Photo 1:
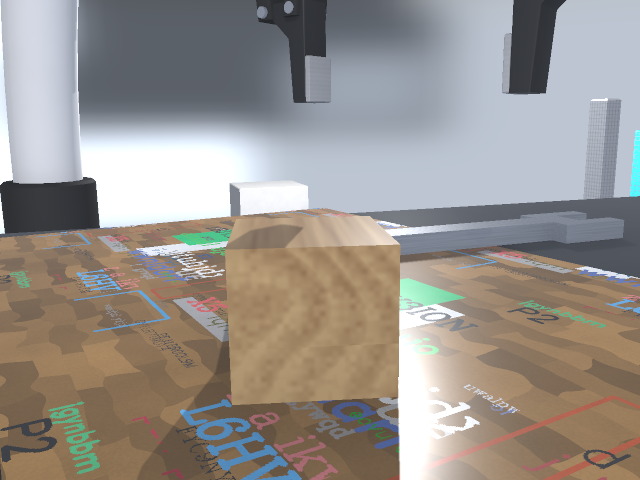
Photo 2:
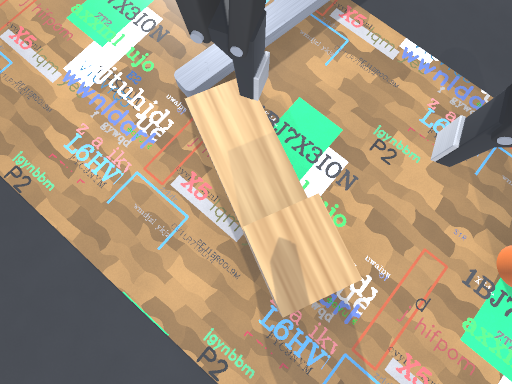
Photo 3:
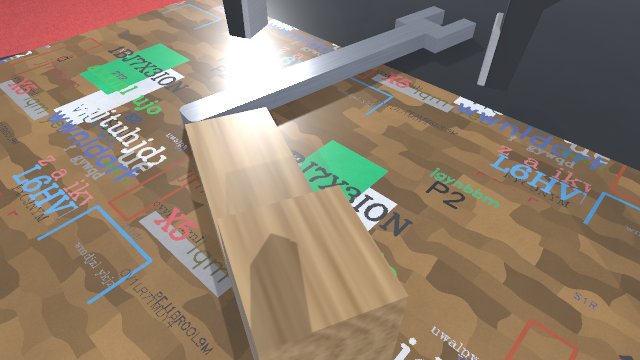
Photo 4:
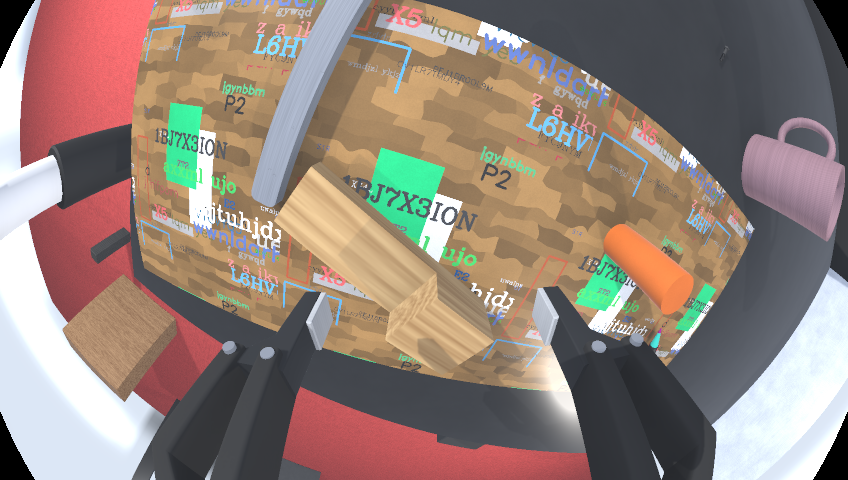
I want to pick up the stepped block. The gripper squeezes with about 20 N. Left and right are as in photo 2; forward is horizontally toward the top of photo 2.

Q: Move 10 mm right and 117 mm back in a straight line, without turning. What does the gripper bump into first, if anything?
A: Nothing
